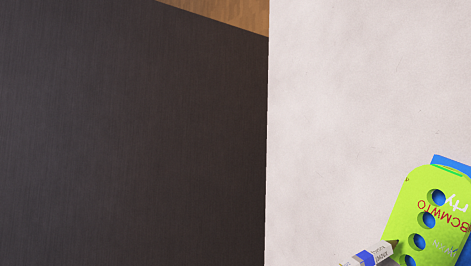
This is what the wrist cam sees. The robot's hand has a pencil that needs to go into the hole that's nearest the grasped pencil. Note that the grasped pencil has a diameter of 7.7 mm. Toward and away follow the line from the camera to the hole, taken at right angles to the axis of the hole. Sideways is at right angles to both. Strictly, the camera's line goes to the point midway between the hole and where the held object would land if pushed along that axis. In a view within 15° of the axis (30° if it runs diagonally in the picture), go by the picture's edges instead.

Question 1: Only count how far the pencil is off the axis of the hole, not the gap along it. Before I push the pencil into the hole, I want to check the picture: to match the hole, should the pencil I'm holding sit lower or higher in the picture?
lower
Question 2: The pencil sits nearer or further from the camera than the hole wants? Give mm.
Further, 1.5 mm.
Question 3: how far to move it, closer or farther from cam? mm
closer, 1.5 mm
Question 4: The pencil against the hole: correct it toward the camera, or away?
toward the camera
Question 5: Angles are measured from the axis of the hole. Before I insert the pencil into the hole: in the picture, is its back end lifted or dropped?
Dropped
